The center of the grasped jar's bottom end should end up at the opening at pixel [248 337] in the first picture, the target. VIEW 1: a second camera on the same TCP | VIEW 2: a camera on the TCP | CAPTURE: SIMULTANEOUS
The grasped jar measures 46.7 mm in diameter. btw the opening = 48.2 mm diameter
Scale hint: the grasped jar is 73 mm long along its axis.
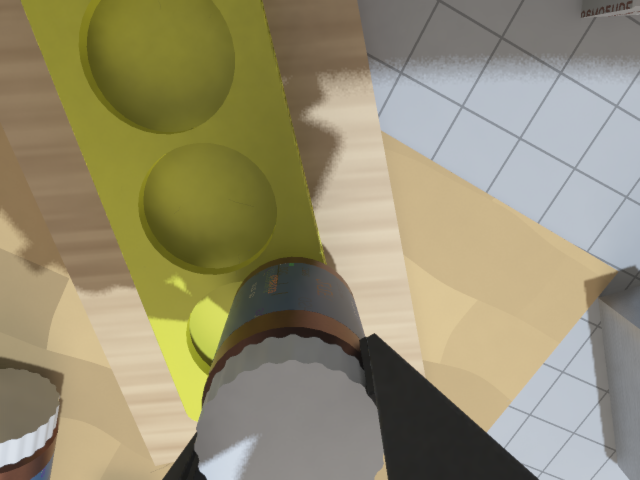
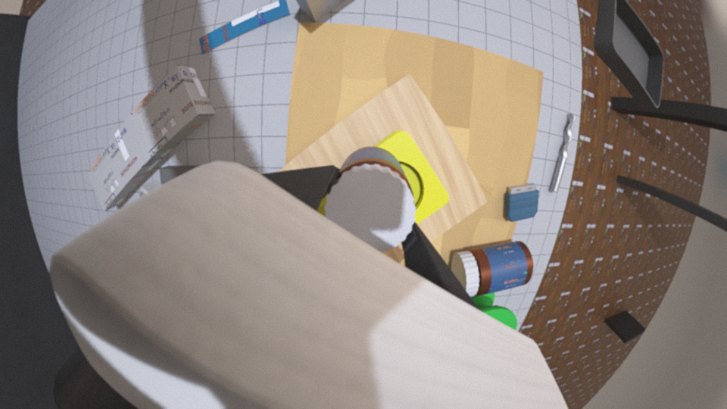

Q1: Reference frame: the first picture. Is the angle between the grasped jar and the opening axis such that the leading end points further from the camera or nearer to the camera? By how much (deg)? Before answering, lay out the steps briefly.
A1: If it were straight, the grasped jar would be seen about 28° from end-on
It's seen about 24° from end-on
Its rear end leans 28 - 24 = 4° nearer to the camera, so its leading end points further from the camera
=> Further, 4°

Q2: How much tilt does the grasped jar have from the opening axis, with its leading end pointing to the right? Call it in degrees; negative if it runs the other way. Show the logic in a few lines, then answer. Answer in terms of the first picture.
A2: Leading end at (294, 314)
50 mm back along its center line: (293, 389)
If it were straight, that would be at (294, 400)
The difference has a component of 2.4 px to the left
At about 3.6 px/mm, that's 2.4 / 3.6 = 0.7 mm
Its rear end leans asin(0.7 / 50) = 1° that way, so its leading end points to the right
=> 1

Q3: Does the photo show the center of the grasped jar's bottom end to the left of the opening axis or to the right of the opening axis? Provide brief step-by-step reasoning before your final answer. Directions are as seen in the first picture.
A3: Leading end at (294, 314), opening at (248, 337)
Gap along the axis ≈ 2.6 mm
Pushed straight in, it lands at (294, 310)
Its miss has a component of 42.8 px to the right
Scale that way ≈ 2.6 px/mm
Offset = 42.8 / 2.6 = 16.5 mm
=> Right

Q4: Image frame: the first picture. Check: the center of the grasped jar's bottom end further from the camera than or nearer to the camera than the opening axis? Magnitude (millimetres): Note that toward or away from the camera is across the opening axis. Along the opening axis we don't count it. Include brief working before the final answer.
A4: The first picture: leading end at (294, 314), opening at (248, 337)
The second picture: leading end at (371, 177), opening at (394, 191)
Let g be the gap along the axis, d the offset away from the first picture's camera, and s the offset to the right in the first picture
s ≈ 16.4 mm
In the first picture it looks -11.1 mm out along the axis: 0.52 g + 0.85 d - 0.07 s = -11.1
In the second picture it looks -10.0 mm across the axis (right is positive): 0.98 d + 0.19 s = -10.0
Solving: g = 2.7 mm, d = -13.4 mm
=> Nearer, 13.4 mm
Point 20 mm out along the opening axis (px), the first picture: (243, 368)
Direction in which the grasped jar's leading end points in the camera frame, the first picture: [-0.04, -0.27, 0.96]
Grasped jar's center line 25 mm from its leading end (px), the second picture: (371, 186)
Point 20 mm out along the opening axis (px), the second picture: (397, 198)
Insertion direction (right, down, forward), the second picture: [-0.02, -0.31, 0.95]
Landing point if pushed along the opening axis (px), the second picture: (371, 176)
